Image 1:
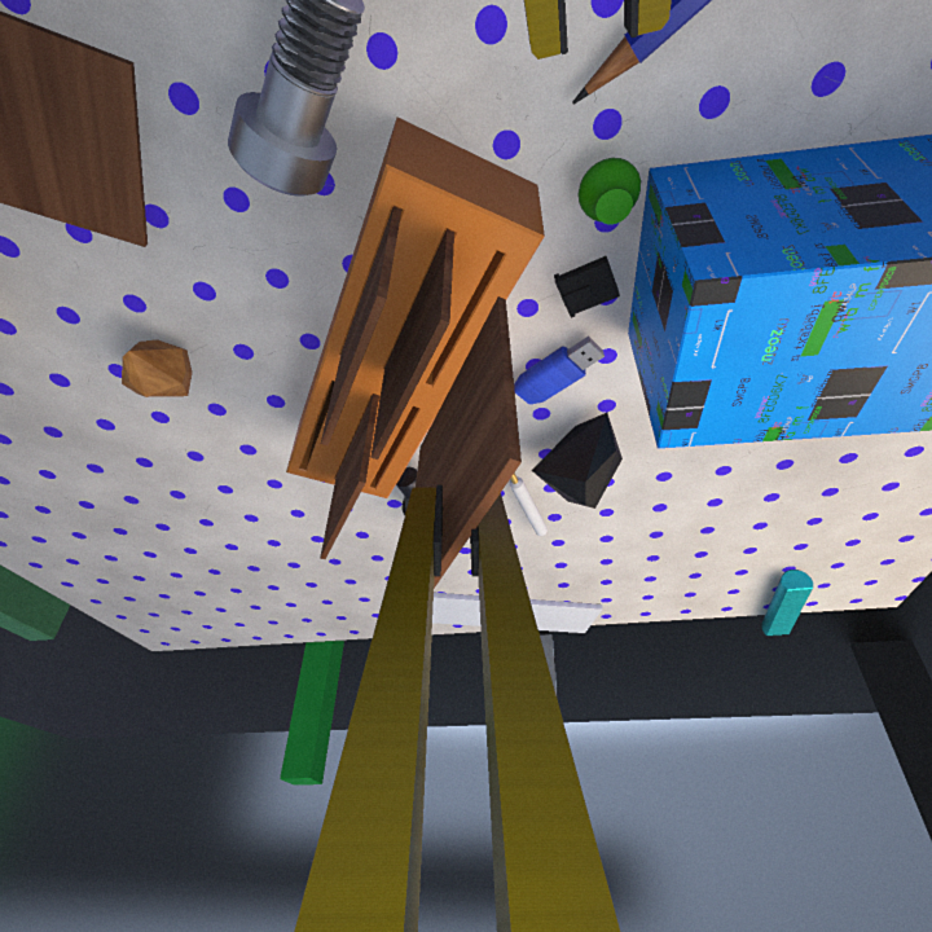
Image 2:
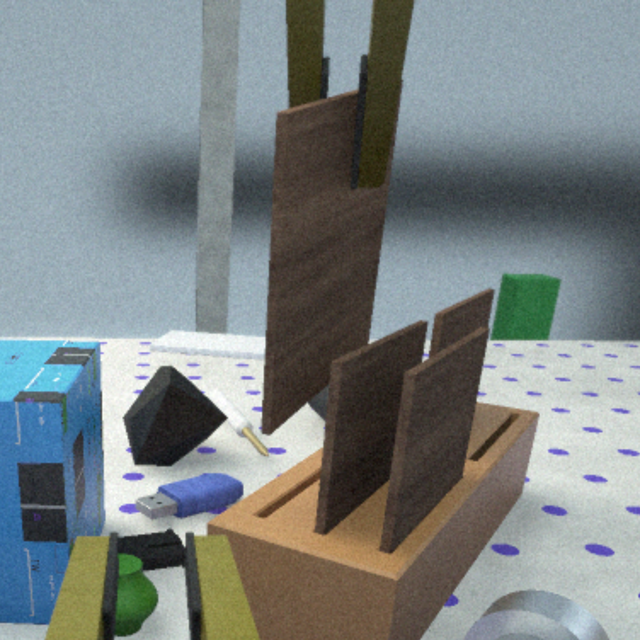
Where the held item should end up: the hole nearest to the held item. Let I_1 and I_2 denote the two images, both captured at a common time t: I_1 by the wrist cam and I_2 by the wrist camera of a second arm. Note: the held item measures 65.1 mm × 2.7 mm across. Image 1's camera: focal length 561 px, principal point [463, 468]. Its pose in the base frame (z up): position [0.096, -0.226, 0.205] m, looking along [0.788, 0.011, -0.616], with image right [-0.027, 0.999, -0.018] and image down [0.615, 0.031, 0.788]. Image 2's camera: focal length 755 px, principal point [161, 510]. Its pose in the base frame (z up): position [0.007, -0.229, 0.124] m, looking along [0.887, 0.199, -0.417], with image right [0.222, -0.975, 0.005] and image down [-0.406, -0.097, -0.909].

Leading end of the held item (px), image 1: [458, 380]
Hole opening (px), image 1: [460, 326]
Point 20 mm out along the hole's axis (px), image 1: [459, 362]
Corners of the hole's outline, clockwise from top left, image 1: [496, 251], [504, 254], [431, 386], [425, 384]
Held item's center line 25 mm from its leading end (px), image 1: [456, 424]
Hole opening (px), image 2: [310, 479]
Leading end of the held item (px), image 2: [319, 388]
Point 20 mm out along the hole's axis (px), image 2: [316, 417]
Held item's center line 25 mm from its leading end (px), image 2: [327, 305]
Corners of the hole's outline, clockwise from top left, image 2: [254, 514], [347, 449], [355, 451], [264, 517]
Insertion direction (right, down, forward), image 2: [-0.01, 0.91, 0.42]
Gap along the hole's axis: 28.9 mm
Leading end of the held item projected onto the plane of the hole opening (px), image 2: [310, 479]
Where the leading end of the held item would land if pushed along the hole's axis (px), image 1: [460, 326]
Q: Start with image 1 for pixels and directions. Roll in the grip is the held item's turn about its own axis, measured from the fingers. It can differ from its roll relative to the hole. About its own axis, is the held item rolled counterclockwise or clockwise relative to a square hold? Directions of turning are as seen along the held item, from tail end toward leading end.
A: Clockwise
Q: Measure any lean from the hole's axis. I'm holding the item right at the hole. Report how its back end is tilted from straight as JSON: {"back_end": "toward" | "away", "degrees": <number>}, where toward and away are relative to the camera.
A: {"back_end": "toward", "degrees": 10}
